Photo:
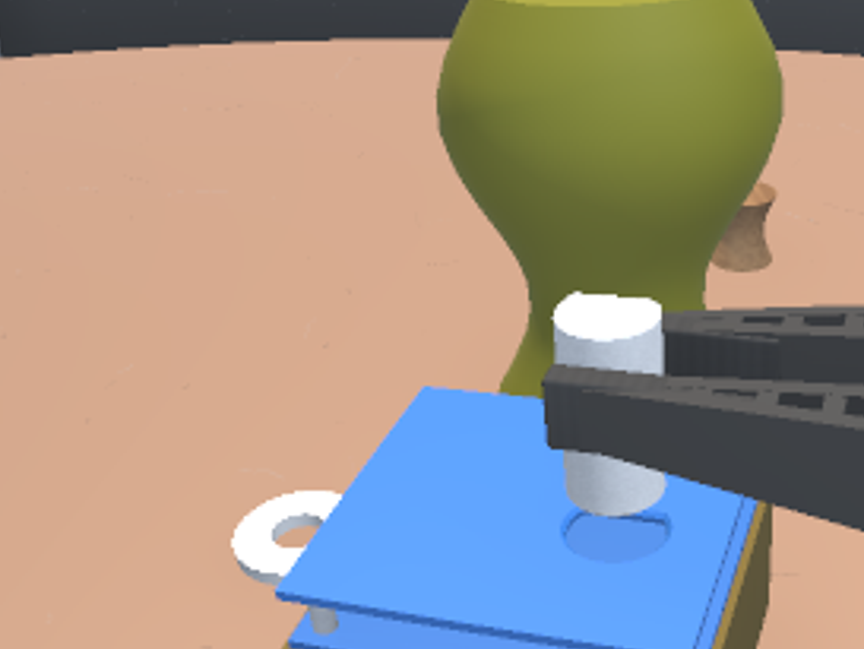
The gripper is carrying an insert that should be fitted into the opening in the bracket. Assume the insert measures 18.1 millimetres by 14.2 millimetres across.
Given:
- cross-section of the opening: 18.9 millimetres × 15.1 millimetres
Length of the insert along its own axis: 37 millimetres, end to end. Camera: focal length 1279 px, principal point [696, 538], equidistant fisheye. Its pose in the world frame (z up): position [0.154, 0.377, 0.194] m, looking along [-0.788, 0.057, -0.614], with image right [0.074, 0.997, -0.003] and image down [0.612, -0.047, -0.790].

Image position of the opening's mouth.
[616, 527]
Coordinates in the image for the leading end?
[615, 491]
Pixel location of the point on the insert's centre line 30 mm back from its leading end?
[608, 346]
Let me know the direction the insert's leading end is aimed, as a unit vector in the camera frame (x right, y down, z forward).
[0.00, 0.79, 0.61]
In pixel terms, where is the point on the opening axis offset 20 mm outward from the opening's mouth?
[611, 437]
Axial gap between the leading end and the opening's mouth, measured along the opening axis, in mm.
9 mm
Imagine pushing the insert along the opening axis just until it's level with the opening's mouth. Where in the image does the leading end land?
[617, 528]
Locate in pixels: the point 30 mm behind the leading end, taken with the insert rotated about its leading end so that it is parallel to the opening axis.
[609, 346]
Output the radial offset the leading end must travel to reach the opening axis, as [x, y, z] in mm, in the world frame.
[-0.3, -0.3, 0.0]
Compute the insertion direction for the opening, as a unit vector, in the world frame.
[0.00, 0.00, -1.00]
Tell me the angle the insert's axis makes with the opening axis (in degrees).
0.1°
